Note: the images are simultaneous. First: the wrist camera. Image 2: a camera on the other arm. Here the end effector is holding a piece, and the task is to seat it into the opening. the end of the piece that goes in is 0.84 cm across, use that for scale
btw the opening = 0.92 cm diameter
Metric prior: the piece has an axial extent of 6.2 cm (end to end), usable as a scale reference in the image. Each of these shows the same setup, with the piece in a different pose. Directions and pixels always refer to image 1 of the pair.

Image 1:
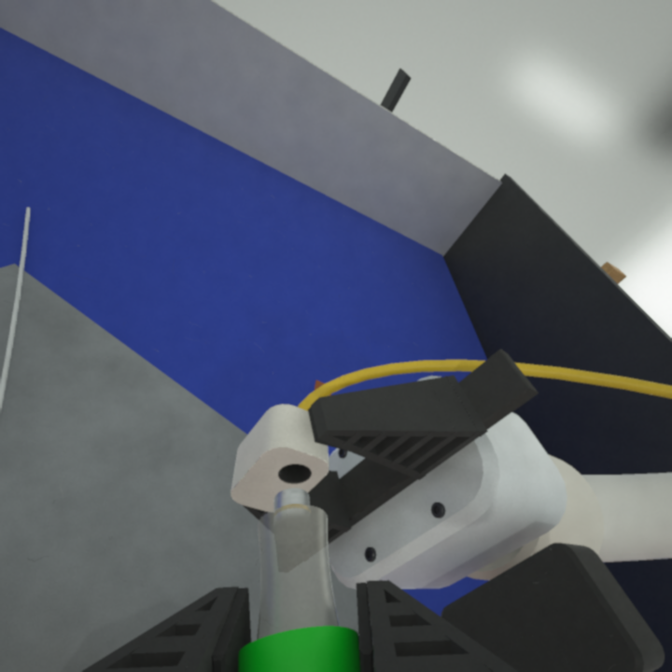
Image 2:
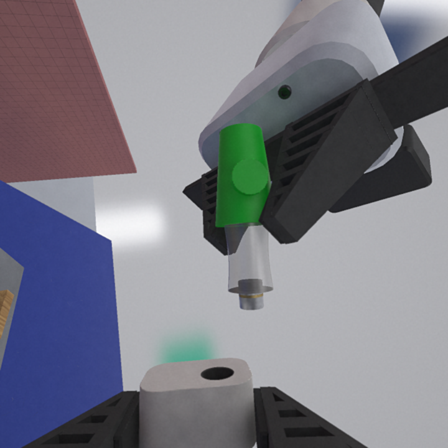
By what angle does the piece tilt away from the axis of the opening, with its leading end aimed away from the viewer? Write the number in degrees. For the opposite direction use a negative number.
-3
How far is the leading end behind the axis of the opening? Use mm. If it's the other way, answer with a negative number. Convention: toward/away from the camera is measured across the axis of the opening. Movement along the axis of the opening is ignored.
-15.4
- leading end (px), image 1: (291, 497)

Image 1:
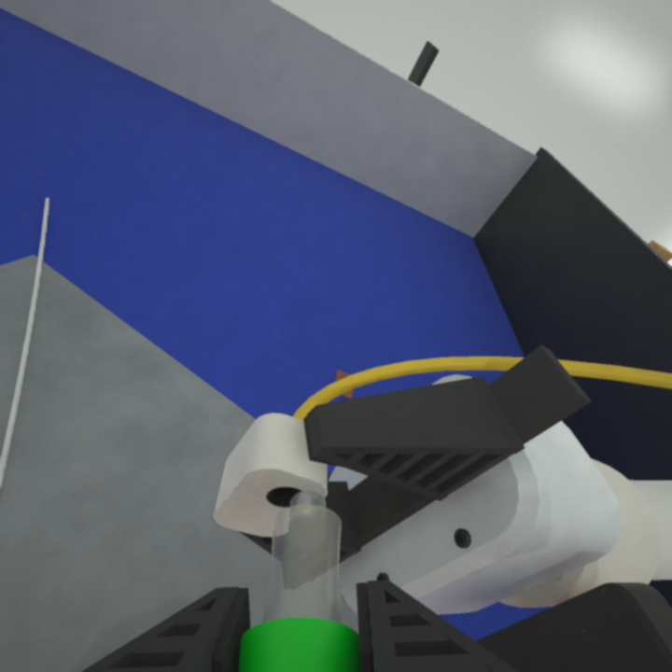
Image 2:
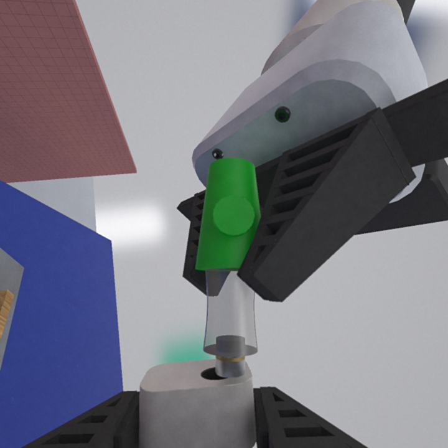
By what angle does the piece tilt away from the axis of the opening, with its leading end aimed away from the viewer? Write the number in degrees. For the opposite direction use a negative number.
5
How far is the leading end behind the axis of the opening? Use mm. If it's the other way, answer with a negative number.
-1.2
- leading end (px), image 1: (308, 500)
